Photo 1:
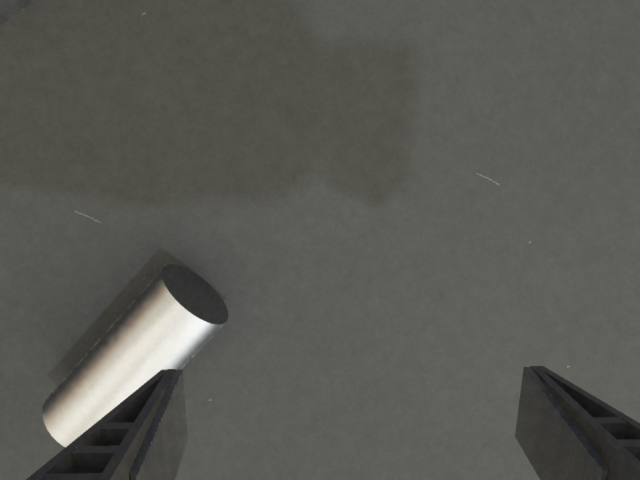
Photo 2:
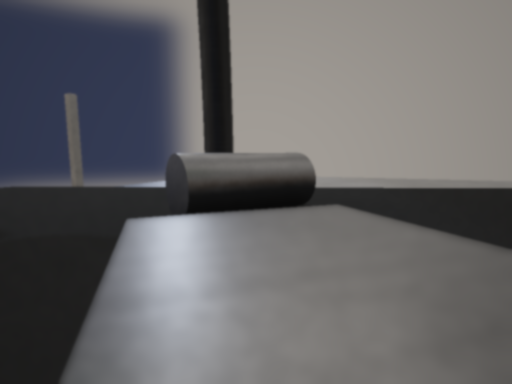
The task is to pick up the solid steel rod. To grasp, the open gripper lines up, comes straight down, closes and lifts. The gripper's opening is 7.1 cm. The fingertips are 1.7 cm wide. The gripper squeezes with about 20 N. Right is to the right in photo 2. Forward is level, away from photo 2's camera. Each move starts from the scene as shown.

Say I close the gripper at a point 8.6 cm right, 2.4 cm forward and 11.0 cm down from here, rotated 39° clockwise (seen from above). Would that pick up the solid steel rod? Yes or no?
Yes

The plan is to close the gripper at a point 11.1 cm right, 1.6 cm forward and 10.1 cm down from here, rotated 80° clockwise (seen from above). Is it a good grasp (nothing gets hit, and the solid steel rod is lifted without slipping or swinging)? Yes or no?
No

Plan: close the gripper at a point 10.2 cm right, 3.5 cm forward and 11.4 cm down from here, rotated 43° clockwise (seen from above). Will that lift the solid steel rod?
Yes.
